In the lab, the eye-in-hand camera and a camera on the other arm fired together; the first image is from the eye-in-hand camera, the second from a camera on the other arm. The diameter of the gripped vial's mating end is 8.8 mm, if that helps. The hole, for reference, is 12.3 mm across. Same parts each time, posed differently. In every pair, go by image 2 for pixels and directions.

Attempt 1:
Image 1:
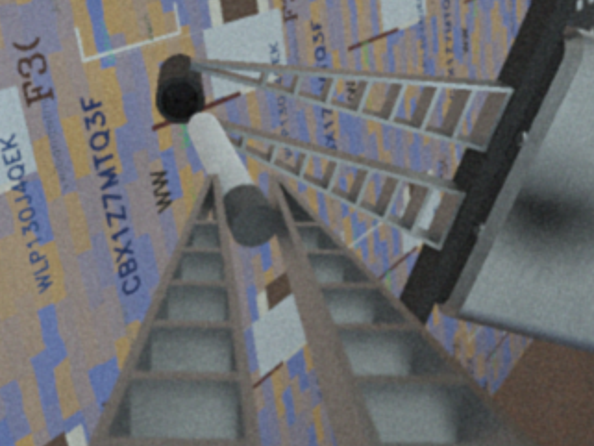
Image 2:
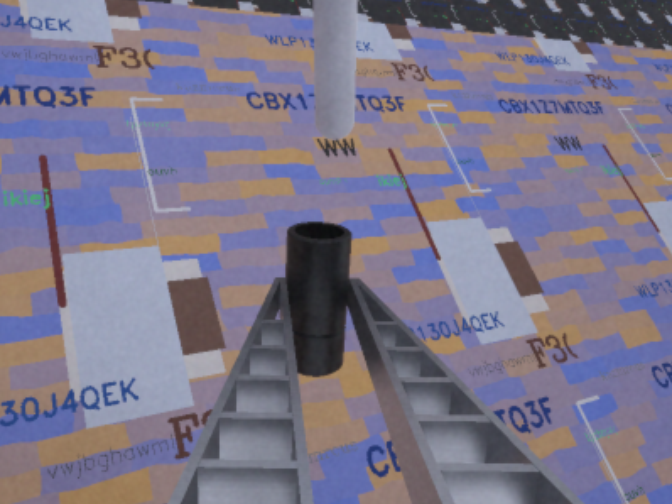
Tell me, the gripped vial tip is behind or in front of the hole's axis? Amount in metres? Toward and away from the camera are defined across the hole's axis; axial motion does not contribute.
in front, 0.0051 m
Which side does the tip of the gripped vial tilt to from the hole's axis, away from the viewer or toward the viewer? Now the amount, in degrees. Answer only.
away, 13°
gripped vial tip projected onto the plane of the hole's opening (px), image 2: (329, 238)
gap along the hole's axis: 0.0238 m

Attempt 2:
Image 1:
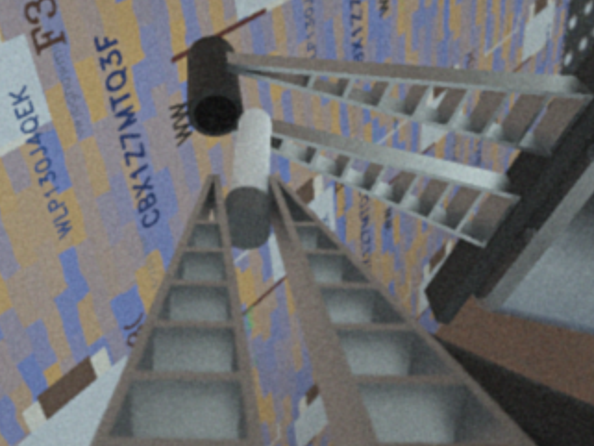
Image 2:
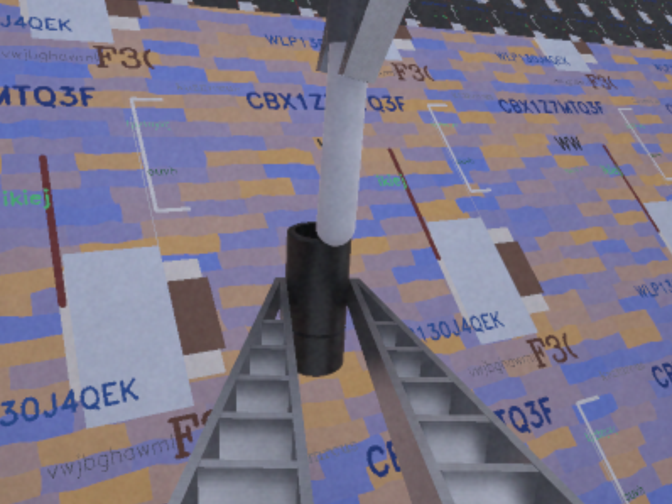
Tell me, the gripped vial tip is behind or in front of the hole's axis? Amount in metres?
in front, 0.0107 m
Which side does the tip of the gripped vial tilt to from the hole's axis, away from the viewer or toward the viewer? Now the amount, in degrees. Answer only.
toward, 9°
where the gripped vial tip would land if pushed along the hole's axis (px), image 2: (334, 246)
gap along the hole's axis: 0.0003 m
